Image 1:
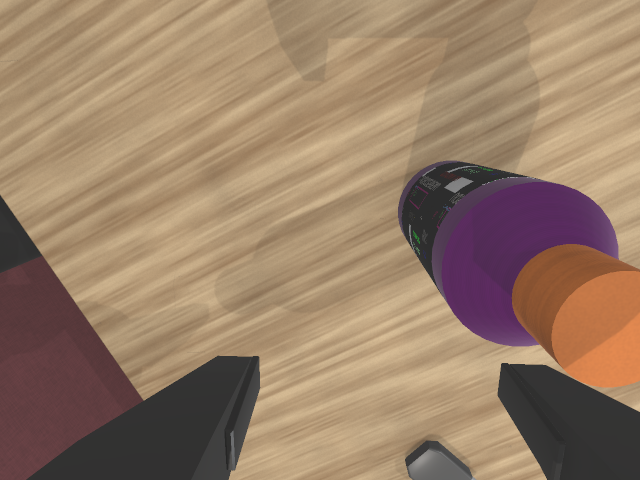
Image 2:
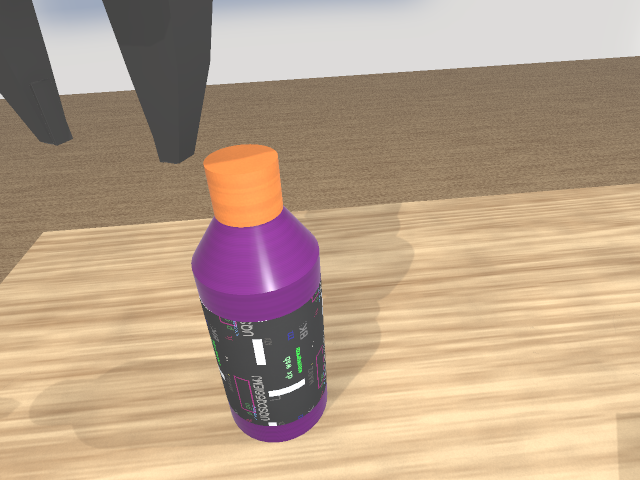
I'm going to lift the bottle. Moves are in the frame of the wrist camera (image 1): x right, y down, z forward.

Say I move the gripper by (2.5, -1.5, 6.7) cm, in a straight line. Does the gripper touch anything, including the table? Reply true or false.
true

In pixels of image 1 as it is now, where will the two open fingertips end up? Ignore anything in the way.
(349, 278) and (490, 281)
